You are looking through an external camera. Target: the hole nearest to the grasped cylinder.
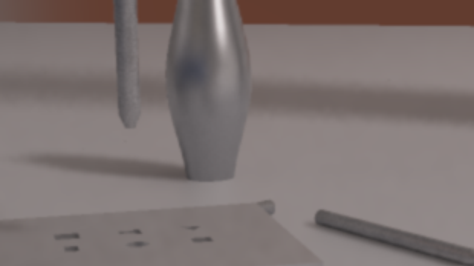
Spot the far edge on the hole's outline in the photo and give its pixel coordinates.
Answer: (136, 241)
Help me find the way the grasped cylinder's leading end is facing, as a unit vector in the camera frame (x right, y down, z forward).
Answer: [0.05, 0.94, 0.34]
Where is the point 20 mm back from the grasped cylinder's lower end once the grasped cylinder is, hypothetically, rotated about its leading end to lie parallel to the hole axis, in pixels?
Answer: (125, 19)
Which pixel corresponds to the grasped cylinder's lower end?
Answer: (130, 127)
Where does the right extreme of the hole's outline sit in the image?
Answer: (148, 243)
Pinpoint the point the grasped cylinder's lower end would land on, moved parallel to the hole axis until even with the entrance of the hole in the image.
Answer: (134, 242)
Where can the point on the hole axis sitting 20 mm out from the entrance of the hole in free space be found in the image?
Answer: (132, 141)
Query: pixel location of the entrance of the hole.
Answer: (136, 244)
